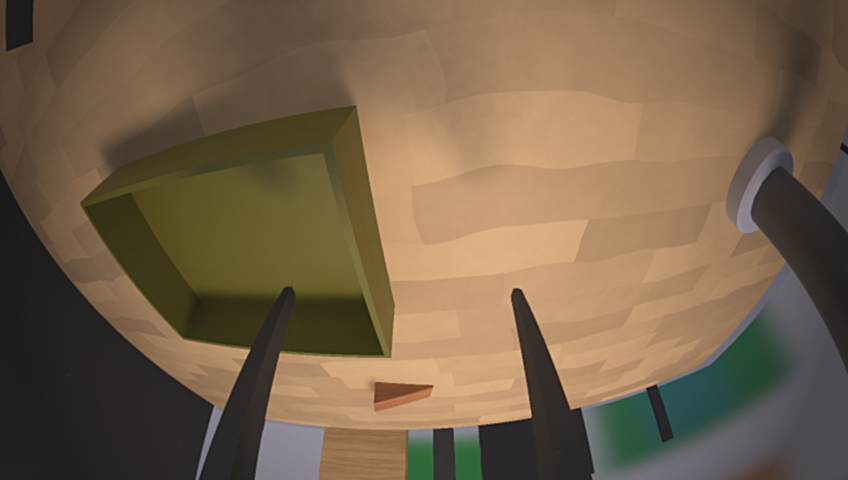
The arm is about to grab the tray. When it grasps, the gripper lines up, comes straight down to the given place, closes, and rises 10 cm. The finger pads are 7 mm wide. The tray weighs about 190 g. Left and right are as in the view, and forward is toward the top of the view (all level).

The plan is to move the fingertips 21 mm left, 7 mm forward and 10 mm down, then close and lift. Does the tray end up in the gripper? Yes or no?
No

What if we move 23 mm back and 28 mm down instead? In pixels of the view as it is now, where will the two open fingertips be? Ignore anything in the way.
[319, 278] and [493, 279]

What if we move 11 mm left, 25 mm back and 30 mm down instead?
[303, 278] and [474, 280]
